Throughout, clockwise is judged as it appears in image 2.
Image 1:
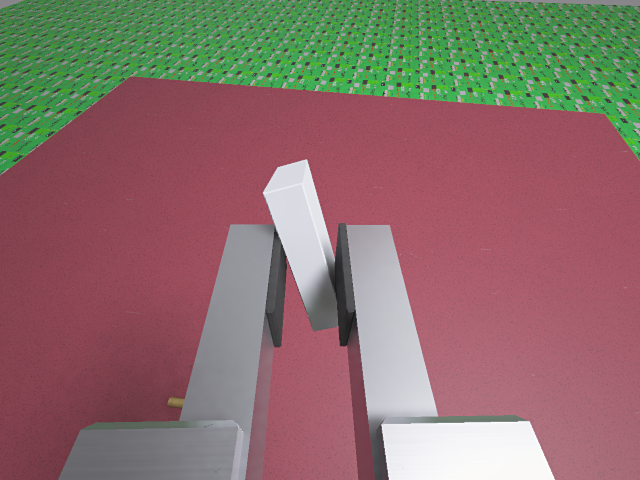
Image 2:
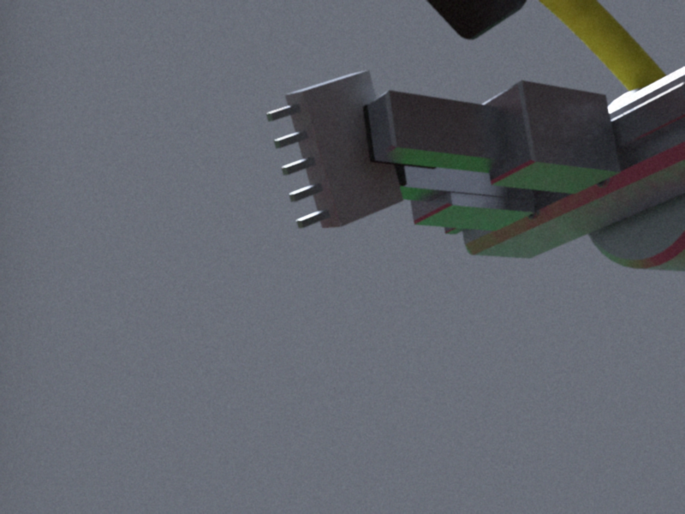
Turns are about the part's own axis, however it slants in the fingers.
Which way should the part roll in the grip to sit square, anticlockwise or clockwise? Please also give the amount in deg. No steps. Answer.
anticlockwise, 16°
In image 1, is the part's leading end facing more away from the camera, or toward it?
away
